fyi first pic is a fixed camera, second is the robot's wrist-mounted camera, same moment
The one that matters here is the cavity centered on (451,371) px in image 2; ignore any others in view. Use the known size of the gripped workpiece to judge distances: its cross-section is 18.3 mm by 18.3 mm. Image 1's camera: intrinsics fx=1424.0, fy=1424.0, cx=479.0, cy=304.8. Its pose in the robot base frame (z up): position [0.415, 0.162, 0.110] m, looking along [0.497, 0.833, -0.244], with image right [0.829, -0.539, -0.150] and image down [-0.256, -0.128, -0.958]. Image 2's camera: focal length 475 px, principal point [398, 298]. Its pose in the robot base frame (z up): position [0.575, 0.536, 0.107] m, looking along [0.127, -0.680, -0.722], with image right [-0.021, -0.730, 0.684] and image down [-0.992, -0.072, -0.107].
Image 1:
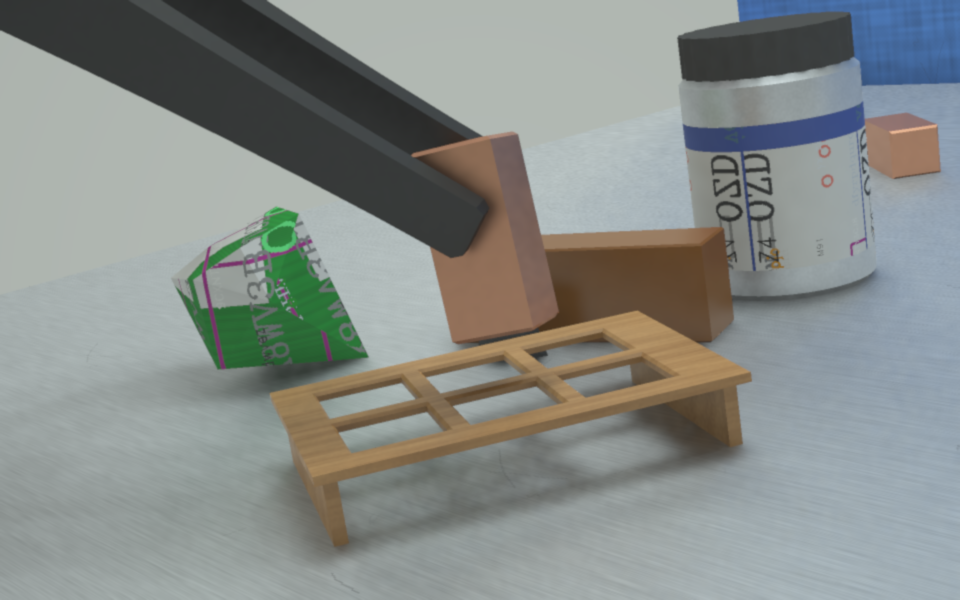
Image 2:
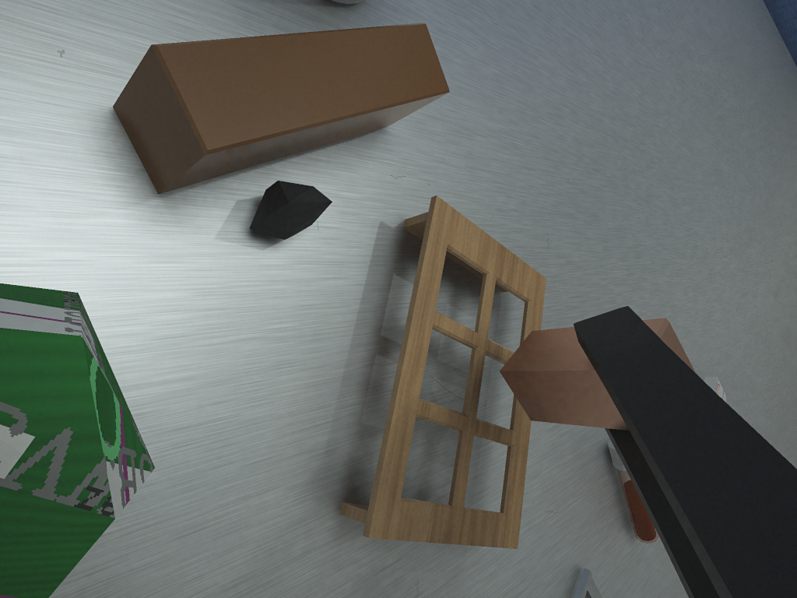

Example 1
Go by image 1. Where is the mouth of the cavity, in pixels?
[473, 371]

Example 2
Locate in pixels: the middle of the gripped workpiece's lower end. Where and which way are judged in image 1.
[507, 330]

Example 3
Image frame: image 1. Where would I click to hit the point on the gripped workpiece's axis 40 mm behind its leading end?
[464, 147]

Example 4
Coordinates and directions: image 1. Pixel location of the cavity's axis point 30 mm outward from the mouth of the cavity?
[453, 243]

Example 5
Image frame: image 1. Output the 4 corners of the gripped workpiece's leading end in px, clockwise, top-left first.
[458, 344], [484, 330], [554, 316], [531, 330]

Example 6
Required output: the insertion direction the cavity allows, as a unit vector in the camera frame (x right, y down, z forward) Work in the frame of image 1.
[0.15, 0.96, 0.24]

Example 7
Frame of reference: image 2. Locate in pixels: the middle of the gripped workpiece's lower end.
[529, 375]

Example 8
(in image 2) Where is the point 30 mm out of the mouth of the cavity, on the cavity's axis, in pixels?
[546, 372]

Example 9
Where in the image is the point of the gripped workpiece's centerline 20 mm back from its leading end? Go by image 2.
[589, 374]

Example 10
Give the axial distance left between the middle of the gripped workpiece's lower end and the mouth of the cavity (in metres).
0.0131 m

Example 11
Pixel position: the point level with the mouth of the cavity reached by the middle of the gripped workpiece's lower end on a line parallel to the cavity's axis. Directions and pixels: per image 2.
[492, 374]

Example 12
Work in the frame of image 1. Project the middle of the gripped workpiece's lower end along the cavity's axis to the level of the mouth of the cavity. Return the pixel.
[516, 388]

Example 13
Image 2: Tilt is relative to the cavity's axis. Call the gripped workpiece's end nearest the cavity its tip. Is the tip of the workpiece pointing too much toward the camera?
No

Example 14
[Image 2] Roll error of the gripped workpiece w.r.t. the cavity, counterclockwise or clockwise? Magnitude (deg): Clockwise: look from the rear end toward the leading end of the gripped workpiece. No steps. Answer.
Clockwise, 34°

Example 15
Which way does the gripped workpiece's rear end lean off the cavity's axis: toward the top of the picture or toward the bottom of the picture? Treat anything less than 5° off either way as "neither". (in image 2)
neither

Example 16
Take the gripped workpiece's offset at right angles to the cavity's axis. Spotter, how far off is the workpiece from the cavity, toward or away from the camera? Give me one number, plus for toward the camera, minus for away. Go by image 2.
-19.7 mm

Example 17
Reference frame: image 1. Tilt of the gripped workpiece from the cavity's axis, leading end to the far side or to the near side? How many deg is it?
Near side, 9°

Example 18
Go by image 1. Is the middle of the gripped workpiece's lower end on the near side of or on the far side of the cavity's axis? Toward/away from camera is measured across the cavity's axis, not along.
Near side

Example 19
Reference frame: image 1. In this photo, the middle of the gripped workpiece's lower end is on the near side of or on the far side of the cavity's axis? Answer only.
Near side

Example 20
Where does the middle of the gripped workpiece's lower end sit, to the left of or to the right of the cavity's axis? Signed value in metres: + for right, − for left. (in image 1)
0.0088

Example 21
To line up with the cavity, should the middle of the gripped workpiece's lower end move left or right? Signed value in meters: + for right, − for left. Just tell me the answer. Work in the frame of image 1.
-0.0088
